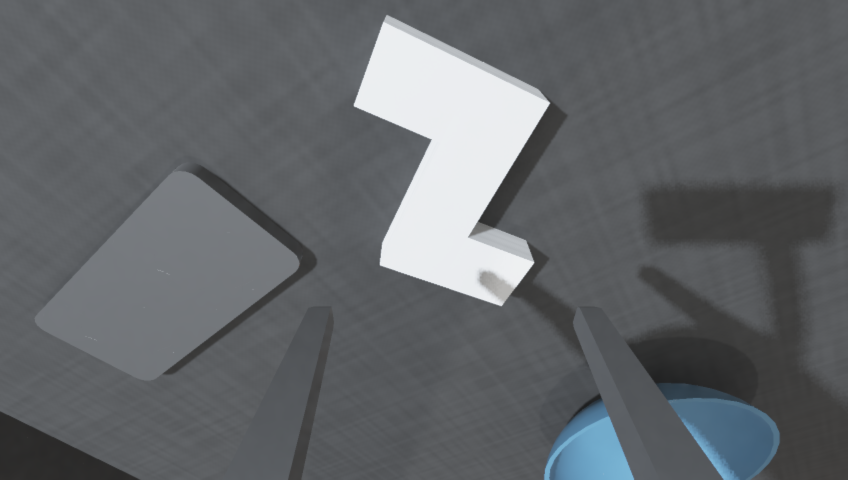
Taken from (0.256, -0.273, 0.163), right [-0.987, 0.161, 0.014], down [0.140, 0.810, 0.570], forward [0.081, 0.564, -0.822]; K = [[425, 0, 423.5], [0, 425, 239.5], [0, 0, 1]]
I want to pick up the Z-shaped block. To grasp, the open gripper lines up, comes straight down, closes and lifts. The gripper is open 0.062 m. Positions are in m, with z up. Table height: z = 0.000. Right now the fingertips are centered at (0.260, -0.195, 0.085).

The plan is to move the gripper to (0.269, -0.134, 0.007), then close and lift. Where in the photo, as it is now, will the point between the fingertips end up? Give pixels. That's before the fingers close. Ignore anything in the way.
(438, 292)

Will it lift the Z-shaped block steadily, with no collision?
No

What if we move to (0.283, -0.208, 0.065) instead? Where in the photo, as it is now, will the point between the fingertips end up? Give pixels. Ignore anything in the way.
(362, 241)

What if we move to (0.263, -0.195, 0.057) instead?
(436, 251)
